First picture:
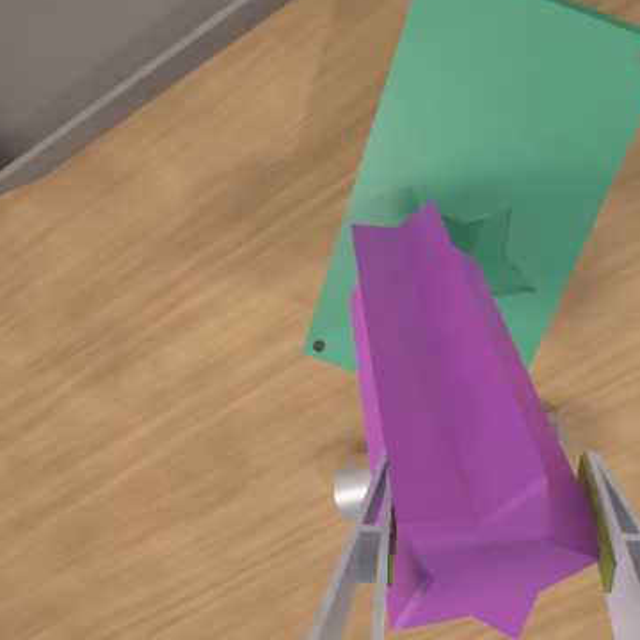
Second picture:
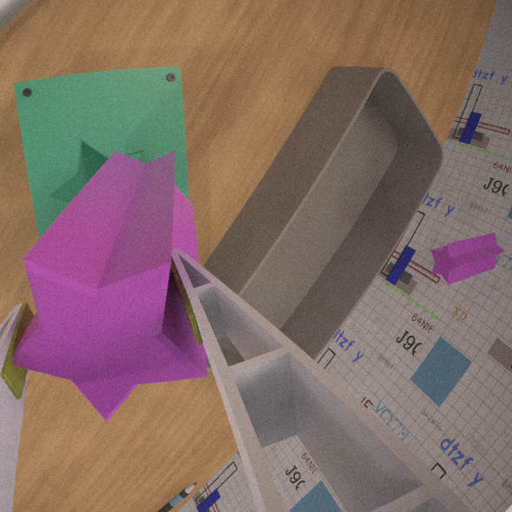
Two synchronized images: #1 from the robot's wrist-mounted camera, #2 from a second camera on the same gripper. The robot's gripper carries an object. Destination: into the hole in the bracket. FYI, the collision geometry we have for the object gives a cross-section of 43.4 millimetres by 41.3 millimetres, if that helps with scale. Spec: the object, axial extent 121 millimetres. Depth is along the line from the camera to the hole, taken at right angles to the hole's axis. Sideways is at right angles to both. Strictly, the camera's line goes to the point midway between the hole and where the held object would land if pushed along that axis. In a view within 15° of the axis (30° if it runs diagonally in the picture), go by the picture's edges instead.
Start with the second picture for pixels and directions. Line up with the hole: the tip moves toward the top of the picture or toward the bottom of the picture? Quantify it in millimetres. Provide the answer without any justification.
Down, 1.6 mm

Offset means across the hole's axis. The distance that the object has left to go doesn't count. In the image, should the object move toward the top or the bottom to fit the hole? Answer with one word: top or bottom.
bottom
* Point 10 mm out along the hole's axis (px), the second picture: (107, 191)
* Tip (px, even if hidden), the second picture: (146, 189)
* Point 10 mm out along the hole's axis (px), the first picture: (458, 275)
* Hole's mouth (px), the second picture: (104, 187)
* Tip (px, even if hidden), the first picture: (406, 258)
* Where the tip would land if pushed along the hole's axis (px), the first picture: (414, 244)

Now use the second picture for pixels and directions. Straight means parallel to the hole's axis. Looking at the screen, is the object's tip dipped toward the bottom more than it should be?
No

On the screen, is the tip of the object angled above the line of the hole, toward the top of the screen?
Yes

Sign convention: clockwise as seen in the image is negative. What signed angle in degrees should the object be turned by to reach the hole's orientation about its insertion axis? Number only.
-15
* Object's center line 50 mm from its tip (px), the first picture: (431, 347)
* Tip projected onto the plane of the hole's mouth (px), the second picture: (139, 183)

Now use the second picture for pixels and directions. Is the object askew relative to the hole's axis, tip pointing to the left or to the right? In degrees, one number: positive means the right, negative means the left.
20

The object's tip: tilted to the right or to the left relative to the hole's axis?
Right
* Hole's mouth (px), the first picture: (462, 263)
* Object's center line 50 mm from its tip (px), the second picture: (136, 225)
